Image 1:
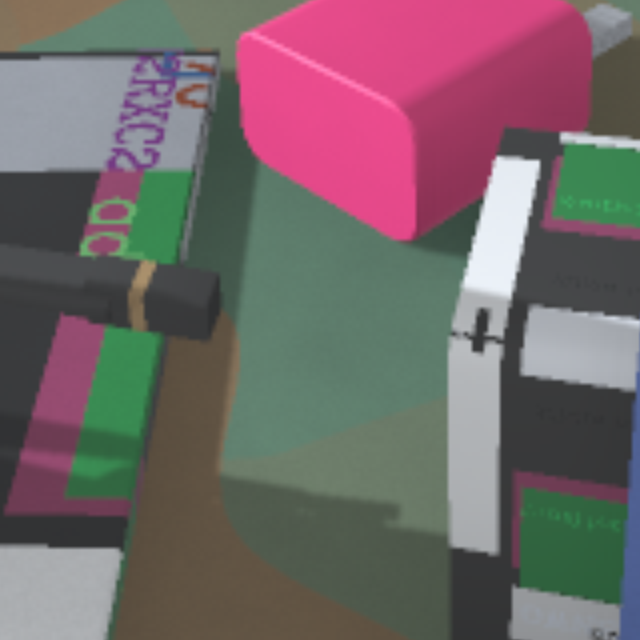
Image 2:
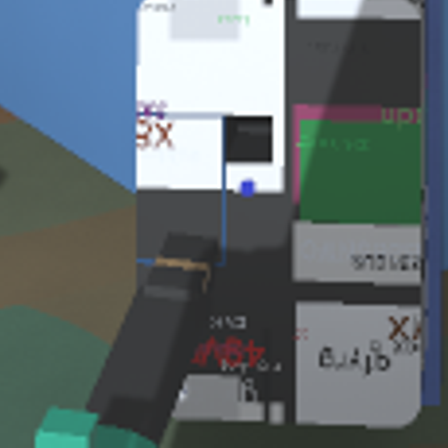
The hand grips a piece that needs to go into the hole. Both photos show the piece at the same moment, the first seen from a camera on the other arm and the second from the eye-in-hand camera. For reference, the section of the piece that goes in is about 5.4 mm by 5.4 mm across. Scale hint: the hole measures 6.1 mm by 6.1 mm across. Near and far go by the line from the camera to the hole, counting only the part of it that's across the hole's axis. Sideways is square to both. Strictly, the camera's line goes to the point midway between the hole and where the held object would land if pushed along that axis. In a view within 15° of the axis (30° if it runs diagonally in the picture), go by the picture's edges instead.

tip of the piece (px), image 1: (214, 307)
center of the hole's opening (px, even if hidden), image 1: (485, 338)
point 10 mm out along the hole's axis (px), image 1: (388, 325)
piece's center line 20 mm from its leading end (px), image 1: (42, 279)
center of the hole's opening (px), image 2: (248, 139)
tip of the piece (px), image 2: (191, 260)
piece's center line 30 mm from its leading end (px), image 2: (136, 392)
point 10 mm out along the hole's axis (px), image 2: (235, 170)
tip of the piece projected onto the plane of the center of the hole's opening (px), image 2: (236, 156)
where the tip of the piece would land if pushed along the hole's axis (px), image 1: (487, 345)
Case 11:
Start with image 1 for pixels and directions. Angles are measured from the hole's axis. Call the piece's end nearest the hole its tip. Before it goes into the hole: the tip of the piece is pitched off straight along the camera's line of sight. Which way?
Away from the lens
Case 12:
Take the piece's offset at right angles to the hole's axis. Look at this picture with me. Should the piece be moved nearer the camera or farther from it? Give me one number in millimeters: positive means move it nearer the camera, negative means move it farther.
+2.5 mm
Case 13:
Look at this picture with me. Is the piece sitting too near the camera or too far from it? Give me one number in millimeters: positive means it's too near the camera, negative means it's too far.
-2.5 mm
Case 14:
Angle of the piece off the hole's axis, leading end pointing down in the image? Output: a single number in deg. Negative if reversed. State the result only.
1
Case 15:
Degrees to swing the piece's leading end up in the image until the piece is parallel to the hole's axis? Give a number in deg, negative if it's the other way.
1
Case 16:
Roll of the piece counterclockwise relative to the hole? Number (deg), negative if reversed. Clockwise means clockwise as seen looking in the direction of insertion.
-6
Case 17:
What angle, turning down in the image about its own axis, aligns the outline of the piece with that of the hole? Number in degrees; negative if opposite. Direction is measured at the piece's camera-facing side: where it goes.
-6
